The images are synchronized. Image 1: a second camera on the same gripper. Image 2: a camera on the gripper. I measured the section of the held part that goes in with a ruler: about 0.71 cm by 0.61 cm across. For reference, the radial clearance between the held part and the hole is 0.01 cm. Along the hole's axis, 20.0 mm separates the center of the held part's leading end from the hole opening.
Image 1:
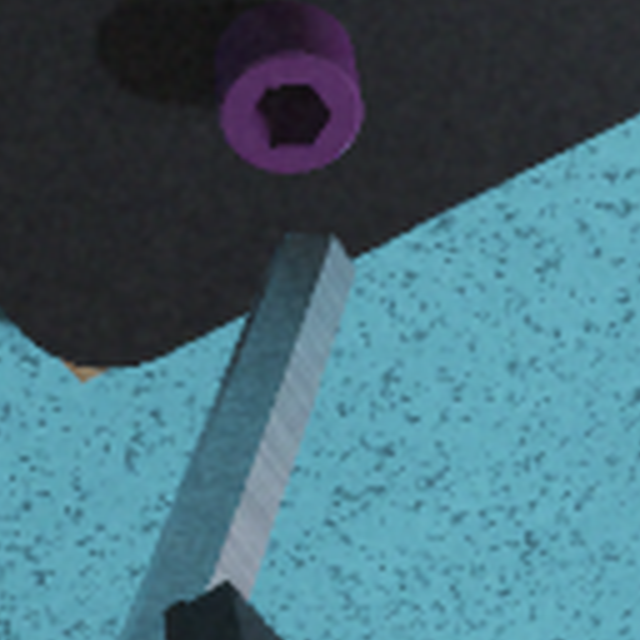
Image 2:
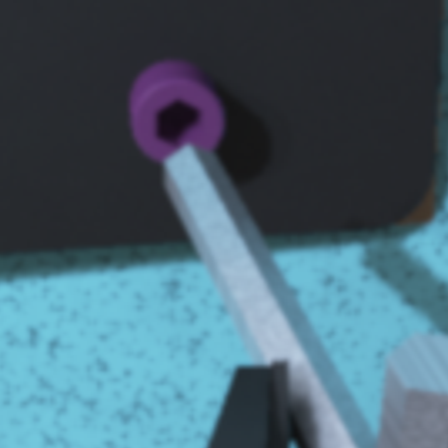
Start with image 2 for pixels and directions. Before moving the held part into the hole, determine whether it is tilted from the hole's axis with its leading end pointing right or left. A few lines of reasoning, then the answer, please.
Leading end at [188, 167]
30 mm back along its center line: [266, 313]
If it were straight, that would be at [211, 274]
The difference has a component of 47.1 px right
At about 9.89 px/mm, that's 47.1 / 9.89 = 4.8 mm
Its back end leans asin(4.8 / 30) = 9° that way, so its leading end points left
Final answer: left
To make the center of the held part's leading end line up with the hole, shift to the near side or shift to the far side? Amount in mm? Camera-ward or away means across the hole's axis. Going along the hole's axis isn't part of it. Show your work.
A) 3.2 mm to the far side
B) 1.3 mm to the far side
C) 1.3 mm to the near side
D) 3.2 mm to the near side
Image 2: leading end at [188, 167], hole at [179, 124]
Image 1: leading end at [313, 263], hole at [290, 116]
Let g be the gap along the axis, d the offset away from image 2's camera, and s the offset to the right in image 2
s ≈ 0.1 mm
In image 2 it looks 5.4 mm out along the axis: 0.33 g + 0.94 d = 5.4
In image 1 it looks 11.7 mm out along the axis: 0.54 g - 0.69 d + 0.49 s = 11.7
Solving: g = 20.0 mm, d = -1.3 mm
Final answer: B
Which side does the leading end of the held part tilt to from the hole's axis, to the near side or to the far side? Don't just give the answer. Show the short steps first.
Leading end at [188, 167]
30 mm back along its center line: [266, 313]
If it were straight, that would be at [211, 274]
The difference has a component of 54.1 px to the far side
At about 8.66 px/mm, that's 54.1 / 8.66 = 6.2 mm
Its back end leans asin(6.2 / 30) = 12° that way, so its leading end points to the near side
Final answer: near side
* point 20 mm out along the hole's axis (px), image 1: [304, 253]
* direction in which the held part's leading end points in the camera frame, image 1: [0.29, -0.64, 0.71]
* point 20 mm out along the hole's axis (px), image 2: [189, 177]
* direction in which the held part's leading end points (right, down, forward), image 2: [-0.36, -0.56, 0.75]
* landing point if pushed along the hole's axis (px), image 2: [178, 115]
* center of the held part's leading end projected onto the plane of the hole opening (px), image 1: [298, 125]
